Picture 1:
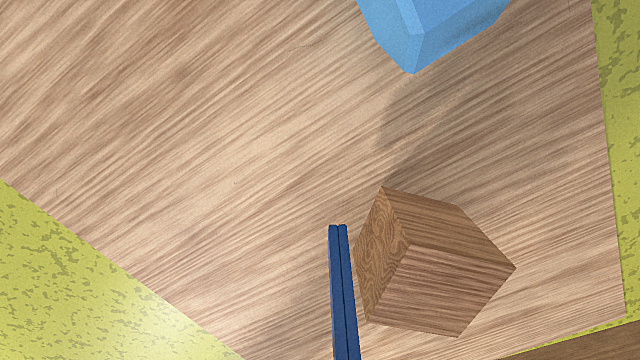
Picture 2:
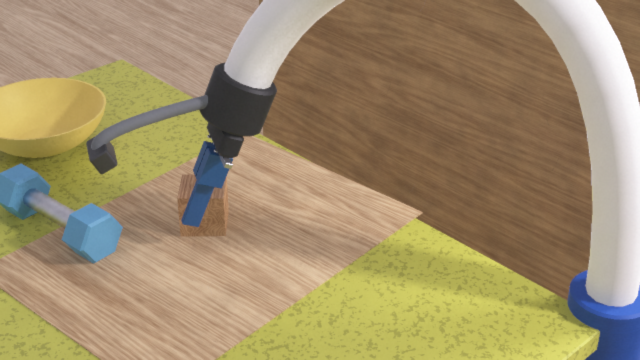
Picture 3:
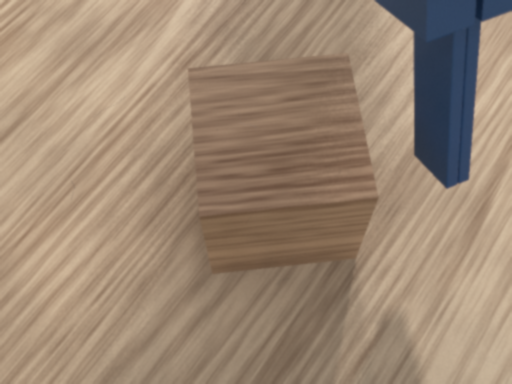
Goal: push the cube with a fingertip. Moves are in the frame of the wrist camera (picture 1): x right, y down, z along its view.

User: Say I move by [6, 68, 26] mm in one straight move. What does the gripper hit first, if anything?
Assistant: Nothing

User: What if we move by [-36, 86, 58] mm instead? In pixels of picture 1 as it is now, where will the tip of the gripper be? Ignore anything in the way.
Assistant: [282, 333]

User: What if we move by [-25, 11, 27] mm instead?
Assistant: [293, 242]

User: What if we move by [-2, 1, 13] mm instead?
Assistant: [331, 230]

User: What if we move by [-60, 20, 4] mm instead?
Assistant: [223, 270]
